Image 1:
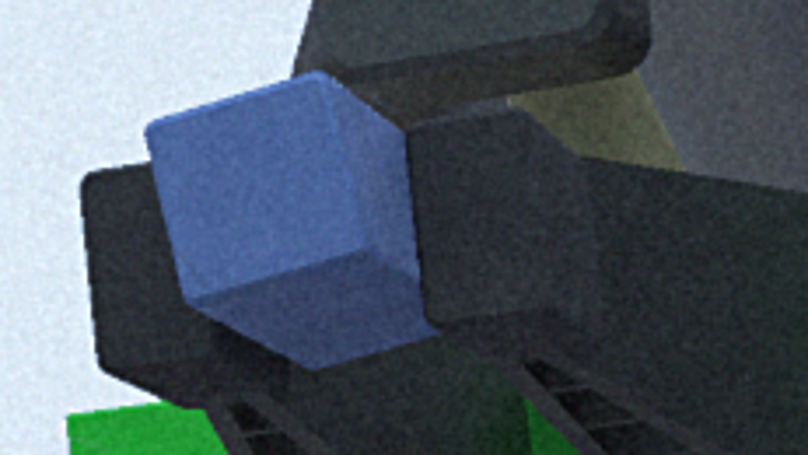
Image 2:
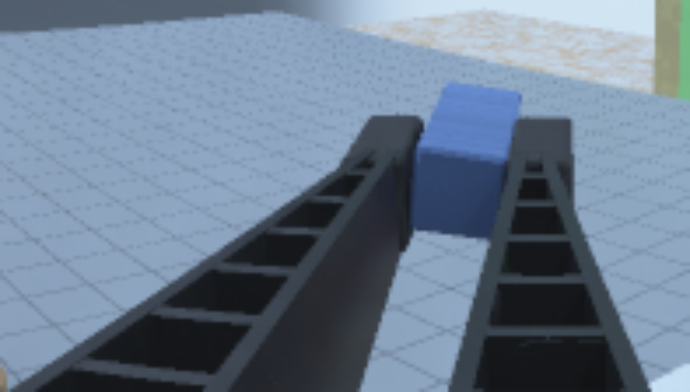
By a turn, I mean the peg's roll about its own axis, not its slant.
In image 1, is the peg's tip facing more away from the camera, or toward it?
toward
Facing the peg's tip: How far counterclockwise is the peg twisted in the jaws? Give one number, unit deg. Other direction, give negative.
8
